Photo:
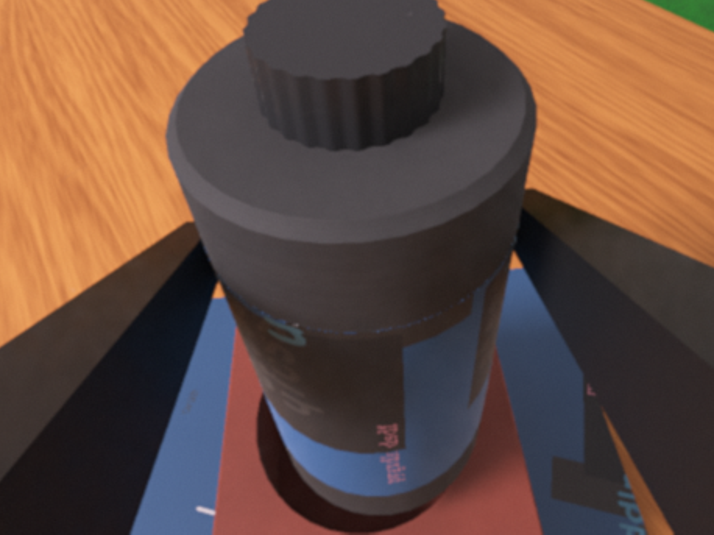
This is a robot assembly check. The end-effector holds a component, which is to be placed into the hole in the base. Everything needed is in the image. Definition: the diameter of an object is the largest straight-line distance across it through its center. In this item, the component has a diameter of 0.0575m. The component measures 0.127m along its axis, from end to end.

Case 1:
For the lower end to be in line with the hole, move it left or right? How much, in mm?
5 mm left

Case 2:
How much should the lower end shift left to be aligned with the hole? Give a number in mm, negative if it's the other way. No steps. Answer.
5

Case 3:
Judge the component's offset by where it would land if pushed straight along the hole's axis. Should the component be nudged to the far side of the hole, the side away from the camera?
Yes

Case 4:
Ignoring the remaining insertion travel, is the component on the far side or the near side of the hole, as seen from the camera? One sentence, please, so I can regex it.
It is on the near side.

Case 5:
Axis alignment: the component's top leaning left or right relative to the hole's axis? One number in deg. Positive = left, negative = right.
0
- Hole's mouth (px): (363, 409)
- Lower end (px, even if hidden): (381, 406)
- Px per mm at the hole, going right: 3.2
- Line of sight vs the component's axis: 23 degrees
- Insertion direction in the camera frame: [0.03, 0.73, 0.68]
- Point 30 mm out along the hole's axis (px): (357, 362)
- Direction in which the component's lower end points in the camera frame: [0.03, 0.73, 0.69]
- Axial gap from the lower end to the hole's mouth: 10 mm
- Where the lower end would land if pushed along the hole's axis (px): (382, 419)
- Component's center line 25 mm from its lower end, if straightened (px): (377, 365)
